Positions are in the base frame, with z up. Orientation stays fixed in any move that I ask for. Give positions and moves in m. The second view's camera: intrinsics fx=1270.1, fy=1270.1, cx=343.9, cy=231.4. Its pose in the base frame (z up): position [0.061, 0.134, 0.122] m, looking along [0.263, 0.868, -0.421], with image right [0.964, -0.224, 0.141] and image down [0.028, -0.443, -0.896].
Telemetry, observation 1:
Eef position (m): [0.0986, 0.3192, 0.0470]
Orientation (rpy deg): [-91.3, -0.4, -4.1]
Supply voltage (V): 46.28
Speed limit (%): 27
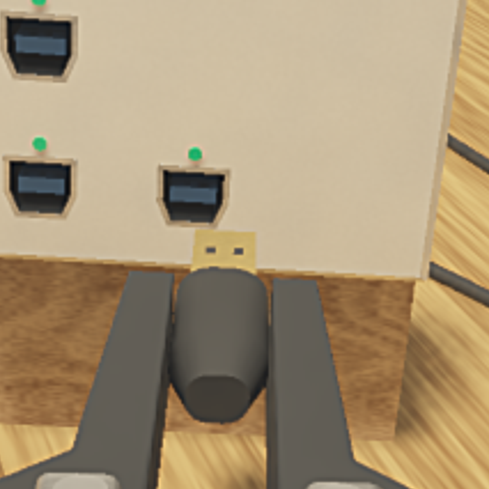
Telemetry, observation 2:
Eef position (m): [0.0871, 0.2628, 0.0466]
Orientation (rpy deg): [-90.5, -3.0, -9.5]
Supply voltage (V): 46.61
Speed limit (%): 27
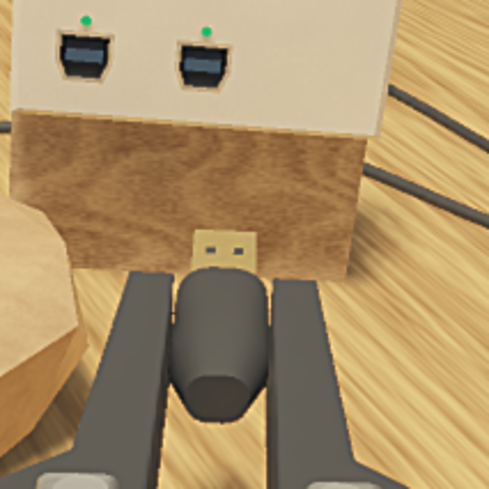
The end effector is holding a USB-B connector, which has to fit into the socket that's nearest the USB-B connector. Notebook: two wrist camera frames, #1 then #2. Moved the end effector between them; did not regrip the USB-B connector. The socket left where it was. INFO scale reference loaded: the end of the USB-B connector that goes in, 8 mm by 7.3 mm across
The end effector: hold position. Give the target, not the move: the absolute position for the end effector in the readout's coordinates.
[0.0871, 0.2628, 0.0466]
